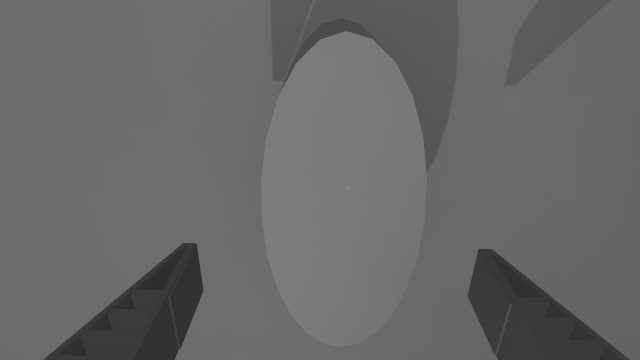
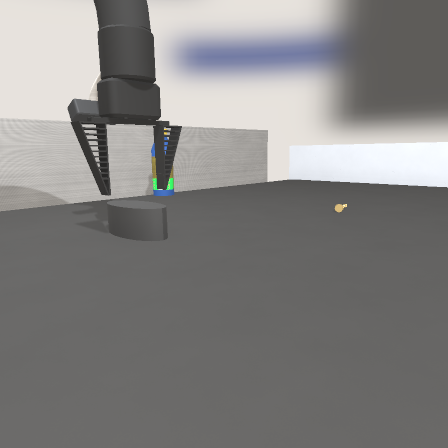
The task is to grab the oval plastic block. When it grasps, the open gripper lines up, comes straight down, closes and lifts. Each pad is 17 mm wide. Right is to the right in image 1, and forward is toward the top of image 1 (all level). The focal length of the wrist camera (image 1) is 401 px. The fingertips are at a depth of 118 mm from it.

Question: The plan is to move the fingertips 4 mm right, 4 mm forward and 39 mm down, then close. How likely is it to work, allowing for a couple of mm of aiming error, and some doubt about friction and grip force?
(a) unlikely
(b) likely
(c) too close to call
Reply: b

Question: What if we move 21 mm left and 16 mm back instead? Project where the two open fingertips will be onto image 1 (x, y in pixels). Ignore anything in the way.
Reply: [139, 307] and [396, 312]

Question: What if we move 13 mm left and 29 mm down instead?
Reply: [187, 216] and [411, 220]
